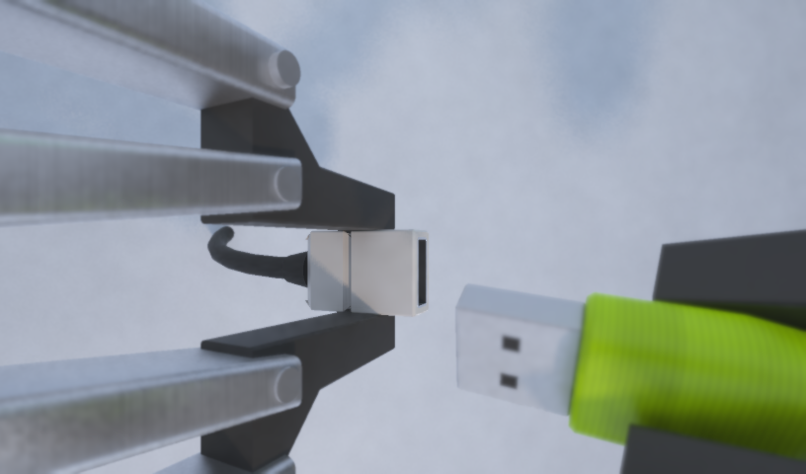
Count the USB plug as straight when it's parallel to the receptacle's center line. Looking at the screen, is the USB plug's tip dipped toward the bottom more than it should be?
No
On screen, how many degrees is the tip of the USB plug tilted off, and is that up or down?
7°, up
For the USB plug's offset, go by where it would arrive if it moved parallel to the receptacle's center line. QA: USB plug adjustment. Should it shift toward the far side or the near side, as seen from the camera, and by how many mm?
Far side, 32.3 mm
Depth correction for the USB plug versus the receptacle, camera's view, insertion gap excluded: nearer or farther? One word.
farther
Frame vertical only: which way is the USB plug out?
Toward the bottom
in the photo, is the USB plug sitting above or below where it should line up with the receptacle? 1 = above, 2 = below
2
